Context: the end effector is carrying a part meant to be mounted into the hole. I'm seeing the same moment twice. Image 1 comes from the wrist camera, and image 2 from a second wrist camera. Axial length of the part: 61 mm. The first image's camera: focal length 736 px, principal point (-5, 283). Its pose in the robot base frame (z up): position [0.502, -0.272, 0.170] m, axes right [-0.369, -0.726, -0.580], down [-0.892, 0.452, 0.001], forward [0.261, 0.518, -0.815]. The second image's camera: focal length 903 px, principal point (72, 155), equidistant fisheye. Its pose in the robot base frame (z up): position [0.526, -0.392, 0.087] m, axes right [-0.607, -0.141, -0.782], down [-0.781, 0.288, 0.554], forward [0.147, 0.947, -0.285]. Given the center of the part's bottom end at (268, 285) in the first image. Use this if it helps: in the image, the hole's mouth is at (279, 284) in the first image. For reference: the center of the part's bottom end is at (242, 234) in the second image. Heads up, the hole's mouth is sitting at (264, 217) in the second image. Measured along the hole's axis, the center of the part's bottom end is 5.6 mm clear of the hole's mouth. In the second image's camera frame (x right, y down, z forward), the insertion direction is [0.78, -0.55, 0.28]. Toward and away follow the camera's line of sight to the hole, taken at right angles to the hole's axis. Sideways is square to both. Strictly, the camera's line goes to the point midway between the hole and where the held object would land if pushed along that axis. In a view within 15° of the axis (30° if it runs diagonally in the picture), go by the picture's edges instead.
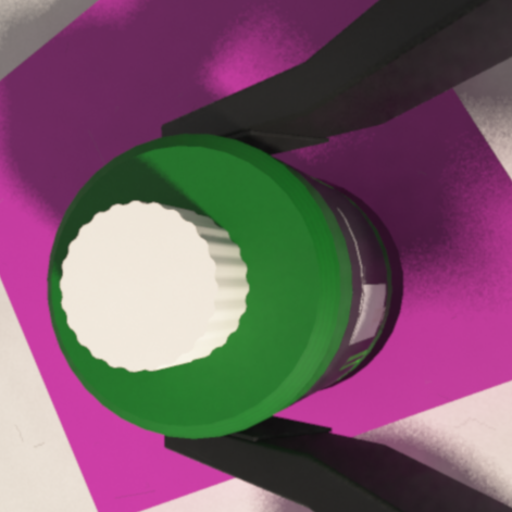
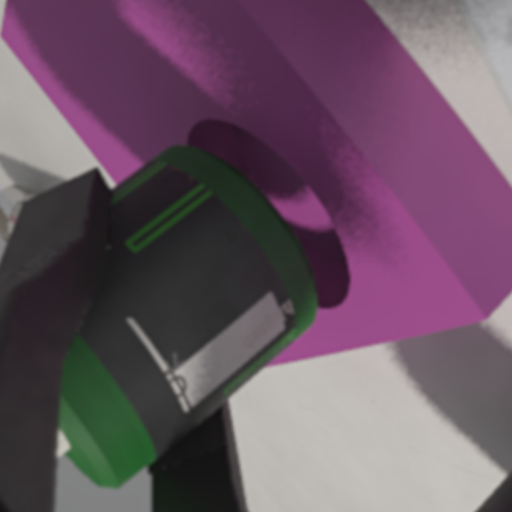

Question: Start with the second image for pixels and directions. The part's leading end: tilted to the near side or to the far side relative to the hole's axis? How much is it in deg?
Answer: 0°

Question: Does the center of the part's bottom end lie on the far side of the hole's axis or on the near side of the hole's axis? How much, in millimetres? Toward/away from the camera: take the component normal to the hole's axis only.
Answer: Far side, 0.4 mm
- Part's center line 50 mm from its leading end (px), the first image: (168, 286)
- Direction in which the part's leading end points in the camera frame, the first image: [0.58, 0.00, 0.81]
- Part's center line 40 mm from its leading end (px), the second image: (72, 368)
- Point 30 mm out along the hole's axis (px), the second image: (142, 315)
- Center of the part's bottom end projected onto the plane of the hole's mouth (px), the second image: (263, 217)
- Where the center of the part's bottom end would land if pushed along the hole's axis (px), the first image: (276, 285)

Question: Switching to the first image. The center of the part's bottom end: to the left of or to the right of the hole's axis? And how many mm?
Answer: Left, 0.4 mm
